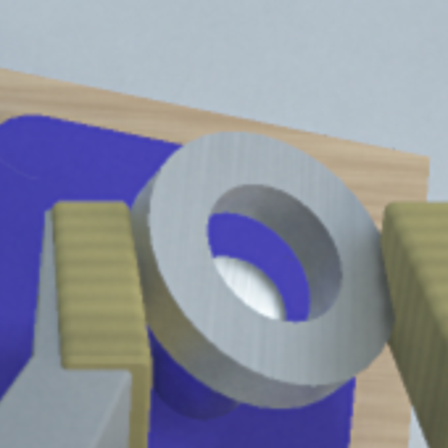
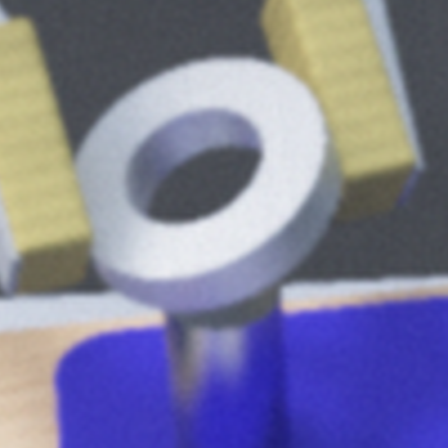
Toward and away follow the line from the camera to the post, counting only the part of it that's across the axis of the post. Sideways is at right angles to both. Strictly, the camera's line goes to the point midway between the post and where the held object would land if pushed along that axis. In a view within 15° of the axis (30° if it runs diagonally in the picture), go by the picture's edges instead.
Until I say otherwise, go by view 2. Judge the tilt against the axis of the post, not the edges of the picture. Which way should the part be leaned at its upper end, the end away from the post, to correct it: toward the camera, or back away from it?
Back away from it

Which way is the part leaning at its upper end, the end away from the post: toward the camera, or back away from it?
Toward the camera

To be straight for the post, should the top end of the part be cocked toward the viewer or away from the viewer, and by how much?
Away from the viewer, 14°

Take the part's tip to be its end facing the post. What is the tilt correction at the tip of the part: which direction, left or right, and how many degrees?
Left, 17°
